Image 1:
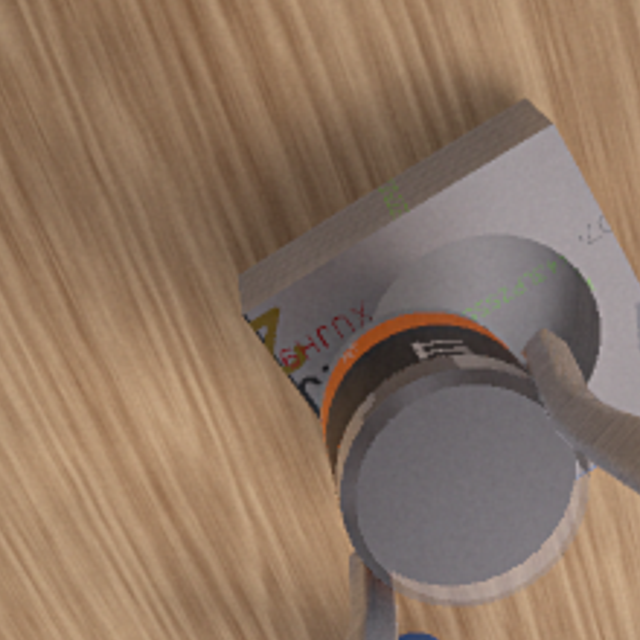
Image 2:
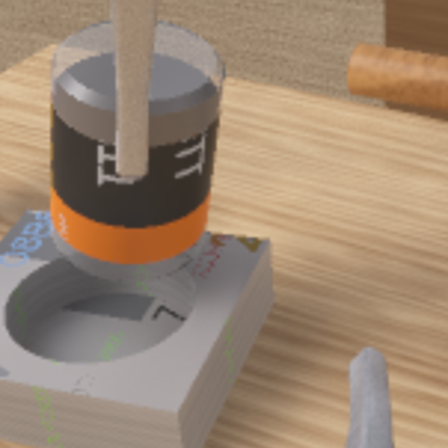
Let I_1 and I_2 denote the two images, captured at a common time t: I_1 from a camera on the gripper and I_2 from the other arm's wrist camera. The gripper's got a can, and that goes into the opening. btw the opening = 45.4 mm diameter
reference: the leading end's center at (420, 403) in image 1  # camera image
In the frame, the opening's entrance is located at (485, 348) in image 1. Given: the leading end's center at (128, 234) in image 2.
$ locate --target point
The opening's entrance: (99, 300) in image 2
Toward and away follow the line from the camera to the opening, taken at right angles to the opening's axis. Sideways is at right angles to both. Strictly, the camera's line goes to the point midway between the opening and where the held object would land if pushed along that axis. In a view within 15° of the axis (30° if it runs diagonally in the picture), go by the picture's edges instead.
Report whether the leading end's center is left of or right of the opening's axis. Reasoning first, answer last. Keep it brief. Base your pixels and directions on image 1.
Leading end at (420, 403), opening at (485, 348)
Gap along the axis ≈ 9.2 mm
Pushed straight in, it lands at (411, 380)
Its miss has a component of 80.4 px left
Scale that way ≈ 5.36 px/mm
Offset = 80.4 / 5.36 = 15.0 mm
=> Left

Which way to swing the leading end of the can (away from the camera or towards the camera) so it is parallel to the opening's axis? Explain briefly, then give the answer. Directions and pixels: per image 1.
If it were straight, the can would be seen about 30° from end-on
It's seen about 18° from end-on
Its tail end leans 30 - 18 = 12° towards the camera, so its leading end points away from the camera
=> Towards

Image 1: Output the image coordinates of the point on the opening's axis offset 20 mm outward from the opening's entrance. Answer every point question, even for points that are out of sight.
(511, 398)

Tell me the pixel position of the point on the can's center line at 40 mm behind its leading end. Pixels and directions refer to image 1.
(458, 475)

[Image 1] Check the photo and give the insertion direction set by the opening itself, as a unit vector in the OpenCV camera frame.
[-0.12, -0.50, 0.86]

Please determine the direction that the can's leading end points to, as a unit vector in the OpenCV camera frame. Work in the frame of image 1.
[-0.08, -0.30, 0.95]

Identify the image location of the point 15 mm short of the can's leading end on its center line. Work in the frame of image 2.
(130, 184)

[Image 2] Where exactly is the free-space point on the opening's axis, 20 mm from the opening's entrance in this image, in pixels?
(86, 227)

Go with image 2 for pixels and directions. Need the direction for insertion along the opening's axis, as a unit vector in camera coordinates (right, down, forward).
[0.01, 0.82, 0.57]

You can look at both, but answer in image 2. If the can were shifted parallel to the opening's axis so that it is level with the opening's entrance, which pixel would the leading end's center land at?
(132, 266)

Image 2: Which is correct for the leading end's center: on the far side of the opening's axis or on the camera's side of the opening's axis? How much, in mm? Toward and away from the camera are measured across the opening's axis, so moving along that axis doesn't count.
Far side, 11.9 mm

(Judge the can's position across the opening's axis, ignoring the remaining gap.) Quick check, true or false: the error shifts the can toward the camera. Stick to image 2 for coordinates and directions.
False

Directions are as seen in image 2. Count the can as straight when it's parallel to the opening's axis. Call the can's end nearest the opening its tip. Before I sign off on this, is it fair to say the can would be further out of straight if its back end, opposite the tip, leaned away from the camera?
No

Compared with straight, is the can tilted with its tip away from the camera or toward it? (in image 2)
It's tilted with its tip away from the camera.
